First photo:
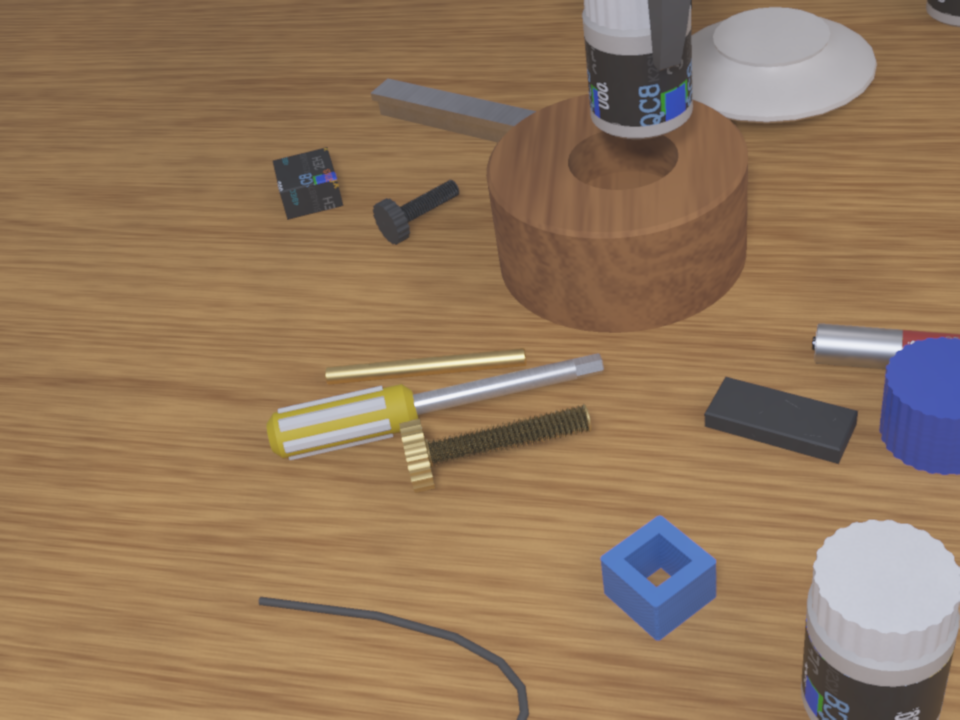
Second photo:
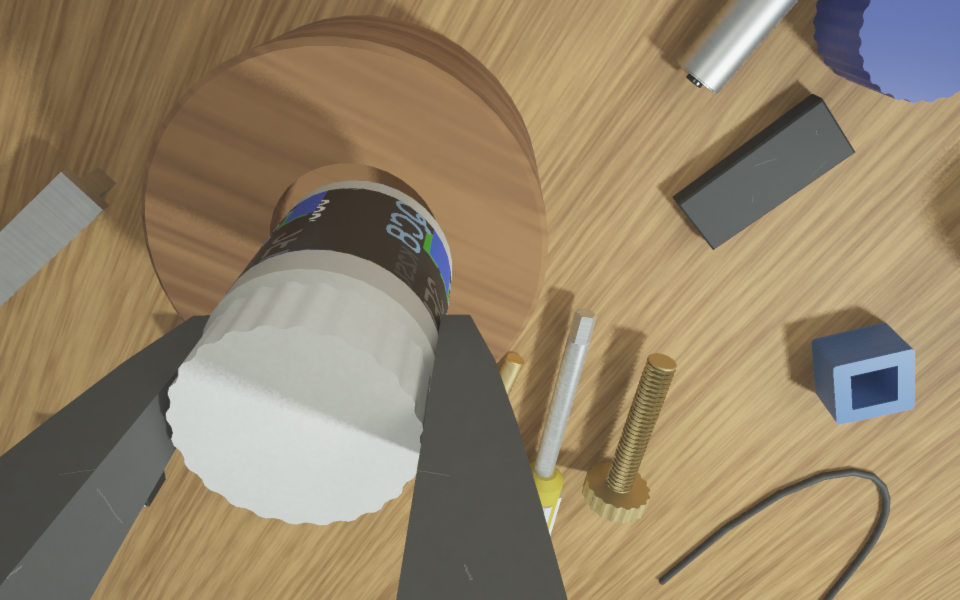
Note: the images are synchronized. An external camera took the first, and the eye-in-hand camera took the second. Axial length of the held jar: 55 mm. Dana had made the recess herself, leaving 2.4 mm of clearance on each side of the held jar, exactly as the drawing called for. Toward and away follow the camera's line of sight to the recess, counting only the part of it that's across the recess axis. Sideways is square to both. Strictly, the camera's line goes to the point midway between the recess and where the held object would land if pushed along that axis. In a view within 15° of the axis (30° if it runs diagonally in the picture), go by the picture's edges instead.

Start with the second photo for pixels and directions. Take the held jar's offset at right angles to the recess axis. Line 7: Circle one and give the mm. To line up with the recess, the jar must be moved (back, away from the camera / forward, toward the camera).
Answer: Back, away from the camera, 7.9 mm
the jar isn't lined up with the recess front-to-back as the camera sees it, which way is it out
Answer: forward, toward the camera
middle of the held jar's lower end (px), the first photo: [641, 114]
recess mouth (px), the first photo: [622, 157]
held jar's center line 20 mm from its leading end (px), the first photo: [639, 65]
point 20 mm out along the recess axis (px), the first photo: [619, 112]
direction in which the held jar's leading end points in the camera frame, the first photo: [0.13, 0.73, 0.67]
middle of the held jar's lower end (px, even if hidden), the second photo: [365, 261]
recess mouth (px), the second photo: [356, 247]
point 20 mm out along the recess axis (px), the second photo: [339, 285]
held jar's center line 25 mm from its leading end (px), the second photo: [341, 322]
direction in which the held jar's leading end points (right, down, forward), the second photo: [0.02, -0.48, 0.87]
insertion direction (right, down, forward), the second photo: [0.02, -0.48, 0.87]
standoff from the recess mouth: 20.3 mm
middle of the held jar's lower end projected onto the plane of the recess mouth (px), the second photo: [380, 224]
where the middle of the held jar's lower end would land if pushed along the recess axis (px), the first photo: [643, 161]
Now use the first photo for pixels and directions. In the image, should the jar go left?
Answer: Yes
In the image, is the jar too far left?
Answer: No
